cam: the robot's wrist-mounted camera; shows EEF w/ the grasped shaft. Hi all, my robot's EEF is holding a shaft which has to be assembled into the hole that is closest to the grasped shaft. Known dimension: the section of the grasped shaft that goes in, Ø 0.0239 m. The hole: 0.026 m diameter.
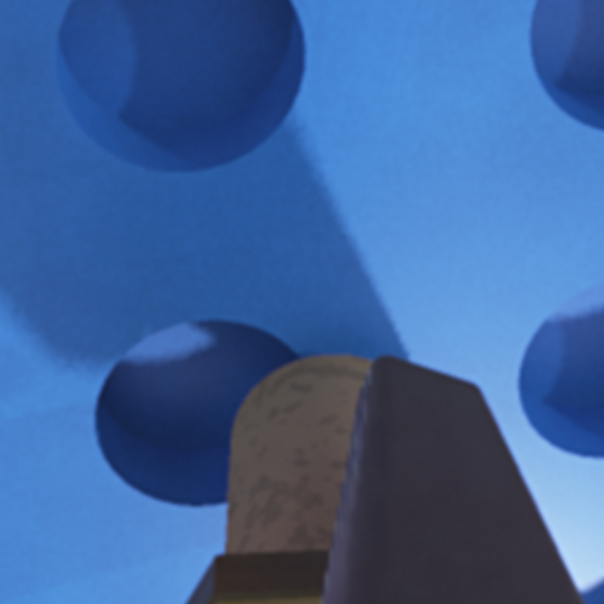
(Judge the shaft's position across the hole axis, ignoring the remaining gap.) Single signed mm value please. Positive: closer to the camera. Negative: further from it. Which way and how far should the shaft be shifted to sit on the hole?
5

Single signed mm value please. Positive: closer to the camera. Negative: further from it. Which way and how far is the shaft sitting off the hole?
-5

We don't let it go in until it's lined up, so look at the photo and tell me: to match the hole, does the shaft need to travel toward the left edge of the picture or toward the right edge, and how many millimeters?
Toward the left edge, 14 mm

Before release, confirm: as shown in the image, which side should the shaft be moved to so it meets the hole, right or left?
Left

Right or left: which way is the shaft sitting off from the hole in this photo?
right

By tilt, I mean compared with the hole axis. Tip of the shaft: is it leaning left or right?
Right.

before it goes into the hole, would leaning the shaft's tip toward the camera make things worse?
no

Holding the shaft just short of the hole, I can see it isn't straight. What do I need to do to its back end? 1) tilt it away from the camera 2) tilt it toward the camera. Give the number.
1

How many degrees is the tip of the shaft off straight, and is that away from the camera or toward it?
3°, away from the camera
